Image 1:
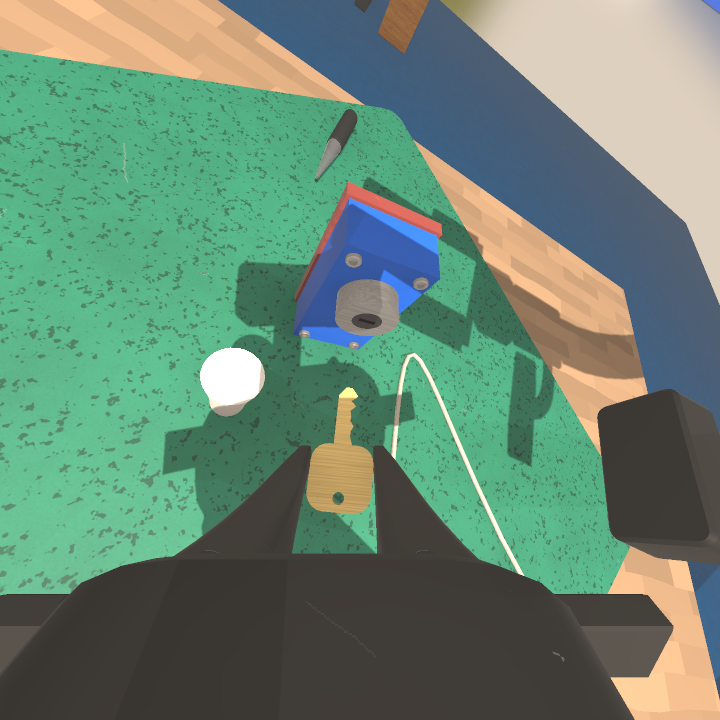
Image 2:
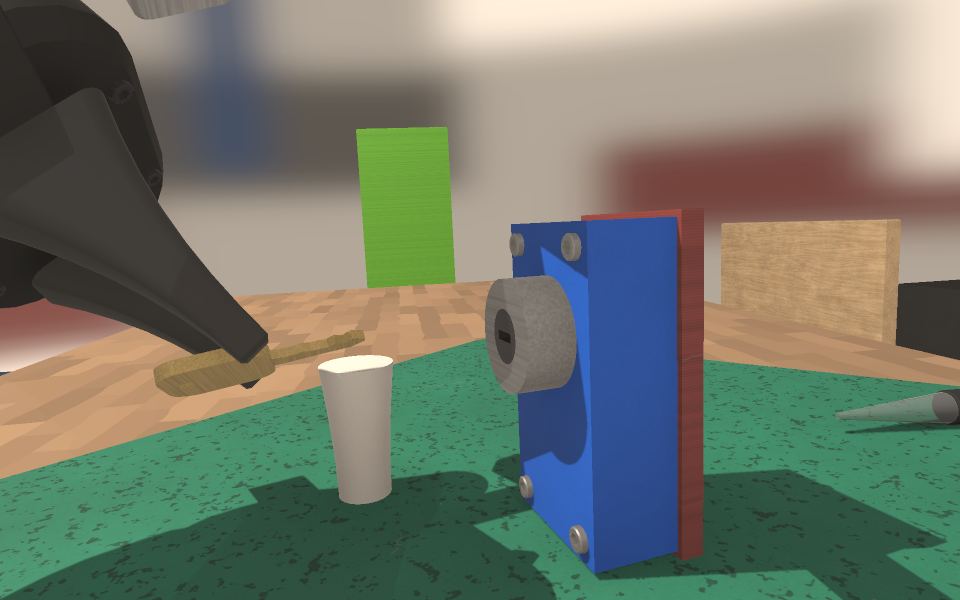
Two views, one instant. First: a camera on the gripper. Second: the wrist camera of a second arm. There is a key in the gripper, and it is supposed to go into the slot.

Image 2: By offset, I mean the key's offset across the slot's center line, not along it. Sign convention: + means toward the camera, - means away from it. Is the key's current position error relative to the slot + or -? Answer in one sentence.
The error is -.
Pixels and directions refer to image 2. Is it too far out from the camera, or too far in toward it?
Too far out from the camera, 6.6 mm.
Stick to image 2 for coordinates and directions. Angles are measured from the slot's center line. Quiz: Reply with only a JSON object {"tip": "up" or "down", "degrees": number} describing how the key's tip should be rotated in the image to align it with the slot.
{"tip": "down", "degrees": 8}
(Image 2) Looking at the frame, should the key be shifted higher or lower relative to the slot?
Lower
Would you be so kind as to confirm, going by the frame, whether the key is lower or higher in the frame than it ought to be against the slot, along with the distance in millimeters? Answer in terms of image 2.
Higher, 3.8 mm
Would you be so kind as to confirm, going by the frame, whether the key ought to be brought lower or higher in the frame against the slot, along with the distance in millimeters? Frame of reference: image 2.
Lower, 3.8 mm
